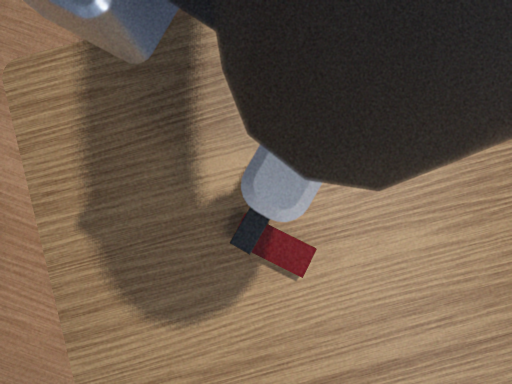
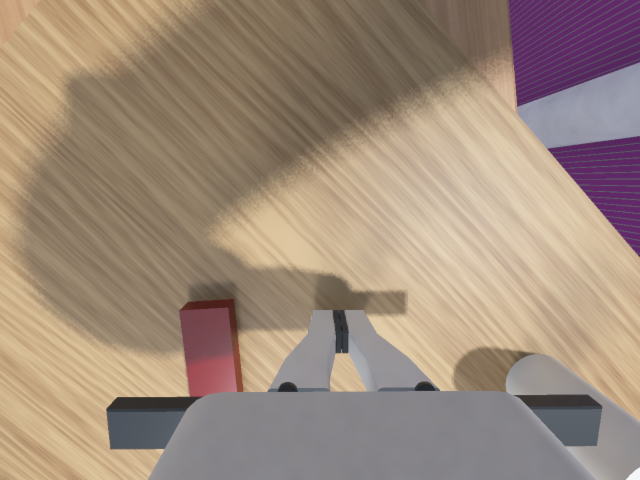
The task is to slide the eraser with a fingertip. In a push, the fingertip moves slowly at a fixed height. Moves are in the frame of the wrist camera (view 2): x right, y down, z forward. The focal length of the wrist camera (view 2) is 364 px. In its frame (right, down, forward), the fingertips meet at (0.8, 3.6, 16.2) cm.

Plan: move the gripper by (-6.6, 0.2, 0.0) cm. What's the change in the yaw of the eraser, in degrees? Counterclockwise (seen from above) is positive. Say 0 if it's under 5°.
49

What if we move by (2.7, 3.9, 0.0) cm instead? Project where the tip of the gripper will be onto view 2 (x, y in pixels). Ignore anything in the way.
(399, 406)

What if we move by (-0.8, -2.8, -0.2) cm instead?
(319, 258)
